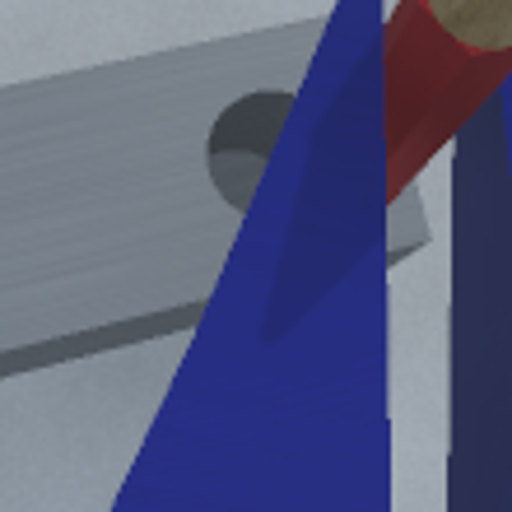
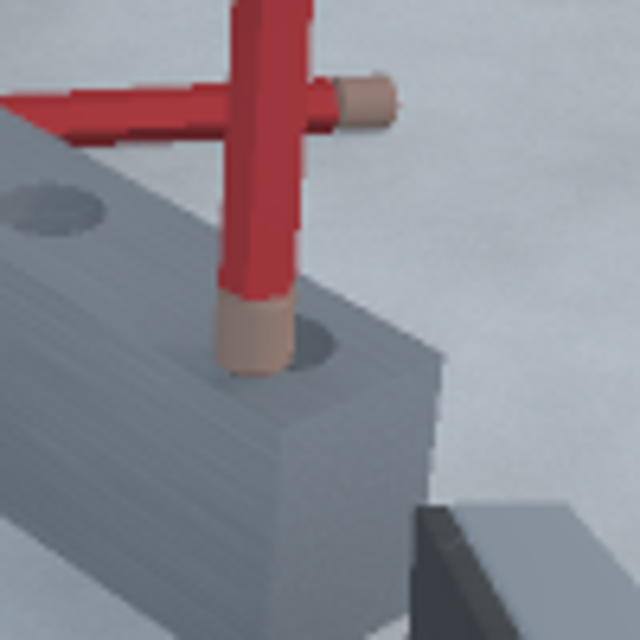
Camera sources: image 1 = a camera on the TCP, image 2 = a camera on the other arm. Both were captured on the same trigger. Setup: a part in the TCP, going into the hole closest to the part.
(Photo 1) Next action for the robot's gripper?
Swing the part's top 2.3° right, pivoting on its leading end. Shift the part 4.8 mm left and 5.4 mm up in the image. Then push it straight in.
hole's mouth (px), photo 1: (272, 154)
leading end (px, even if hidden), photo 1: (324, 212)
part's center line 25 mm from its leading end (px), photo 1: (361, 160)
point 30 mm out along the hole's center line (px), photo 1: (324, 83)
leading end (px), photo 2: (252, 364)
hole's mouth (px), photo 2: (276, 340)
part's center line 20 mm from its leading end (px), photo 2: (262, 184)
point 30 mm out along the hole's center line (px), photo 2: (296, 77)
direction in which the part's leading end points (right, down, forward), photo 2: [0.00, 0.92, 0.39]
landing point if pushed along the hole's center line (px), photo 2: (251, 373)
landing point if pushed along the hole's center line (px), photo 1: (322, 214)
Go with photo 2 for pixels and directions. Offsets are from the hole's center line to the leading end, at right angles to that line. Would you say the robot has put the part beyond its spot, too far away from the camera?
No
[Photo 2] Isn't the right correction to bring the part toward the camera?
No
